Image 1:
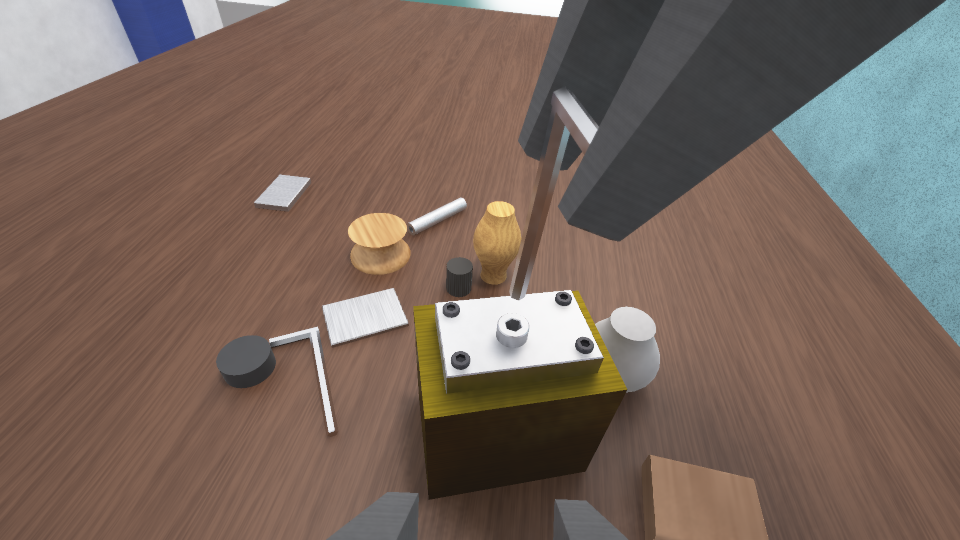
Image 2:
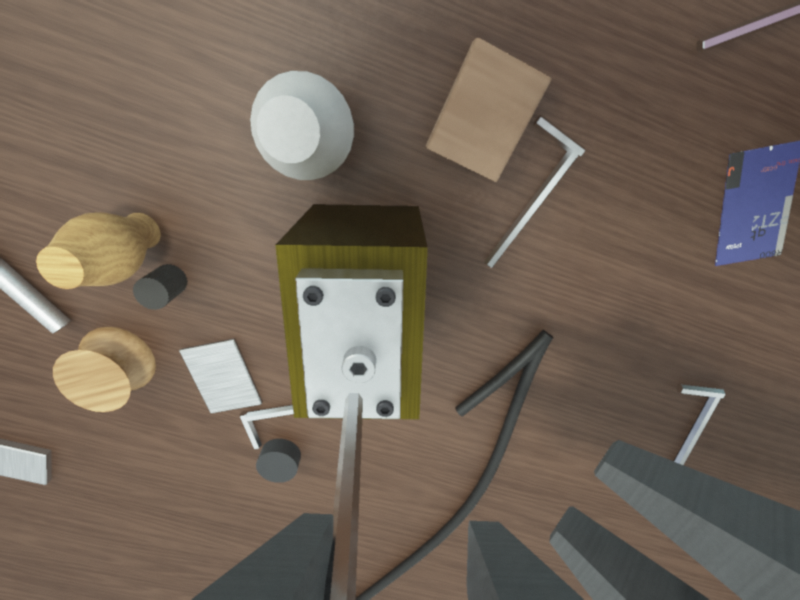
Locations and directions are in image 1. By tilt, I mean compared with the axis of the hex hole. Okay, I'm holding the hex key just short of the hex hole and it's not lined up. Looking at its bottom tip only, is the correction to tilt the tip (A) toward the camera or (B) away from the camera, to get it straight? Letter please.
A

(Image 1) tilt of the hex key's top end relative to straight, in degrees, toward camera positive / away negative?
+2°

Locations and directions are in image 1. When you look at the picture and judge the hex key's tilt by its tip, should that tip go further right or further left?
The tip should go further right.

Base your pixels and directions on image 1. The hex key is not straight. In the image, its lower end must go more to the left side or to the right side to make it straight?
right

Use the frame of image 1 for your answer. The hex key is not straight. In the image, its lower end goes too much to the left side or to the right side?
left
